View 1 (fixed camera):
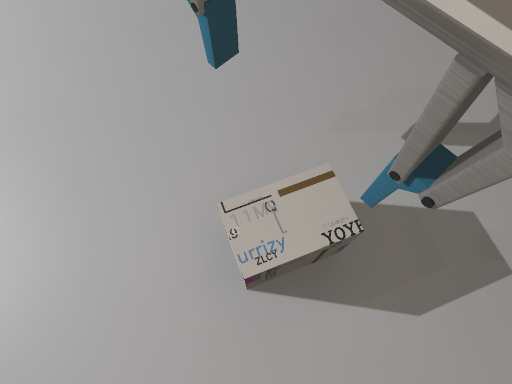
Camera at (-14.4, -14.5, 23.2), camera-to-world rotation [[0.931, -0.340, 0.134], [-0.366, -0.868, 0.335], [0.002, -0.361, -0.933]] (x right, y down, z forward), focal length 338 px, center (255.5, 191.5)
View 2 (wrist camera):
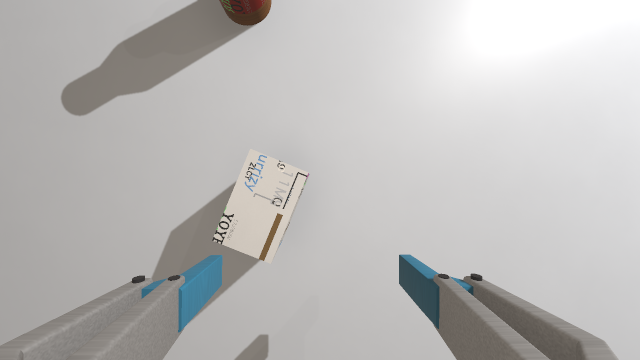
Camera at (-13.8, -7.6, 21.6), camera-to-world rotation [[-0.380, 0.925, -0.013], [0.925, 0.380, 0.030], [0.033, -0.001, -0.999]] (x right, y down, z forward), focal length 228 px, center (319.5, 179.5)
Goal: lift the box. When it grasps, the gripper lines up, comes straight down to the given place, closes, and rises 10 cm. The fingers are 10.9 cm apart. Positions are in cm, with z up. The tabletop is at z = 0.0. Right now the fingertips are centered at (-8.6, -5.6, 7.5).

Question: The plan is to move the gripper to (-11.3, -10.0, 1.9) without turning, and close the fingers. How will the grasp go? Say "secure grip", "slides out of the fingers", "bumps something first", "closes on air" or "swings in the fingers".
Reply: secure grip

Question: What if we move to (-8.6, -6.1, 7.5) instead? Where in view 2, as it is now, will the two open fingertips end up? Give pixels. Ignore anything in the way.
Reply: (214, 267) and (391, 266)

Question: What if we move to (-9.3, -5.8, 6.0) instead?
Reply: (231, 251) and (390, 251)
